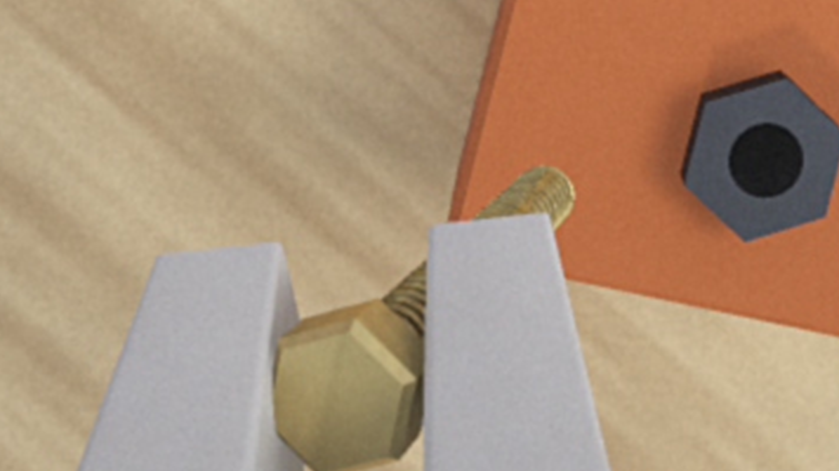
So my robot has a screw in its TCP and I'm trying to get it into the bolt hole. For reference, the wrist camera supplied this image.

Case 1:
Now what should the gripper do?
Tilt the screw's back end 14.9 degrees to the right and 5.6 degrees further from the camera, pivoting on its tip. Move the screw 14.8 mm to the right and 5.7 mm further from the camera. Then slide it straight in.
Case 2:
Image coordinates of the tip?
(545, 193)
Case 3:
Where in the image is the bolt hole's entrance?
(766, 160)
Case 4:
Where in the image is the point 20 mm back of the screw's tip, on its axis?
(438, 300)
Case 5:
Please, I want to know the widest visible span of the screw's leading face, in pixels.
61 px
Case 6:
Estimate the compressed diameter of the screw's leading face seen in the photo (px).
57 px
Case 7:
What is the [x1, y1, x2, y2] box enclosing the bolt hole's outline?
[728, 122, 803, 198]
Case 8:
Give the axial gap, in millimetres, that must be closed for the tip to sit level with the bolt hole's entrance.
10.3 mm
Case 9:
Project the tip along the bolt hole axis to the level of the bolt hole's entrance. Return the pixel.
(544, 152)
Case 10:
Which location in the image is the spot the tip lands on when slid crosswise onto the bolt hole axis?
(790, 201)
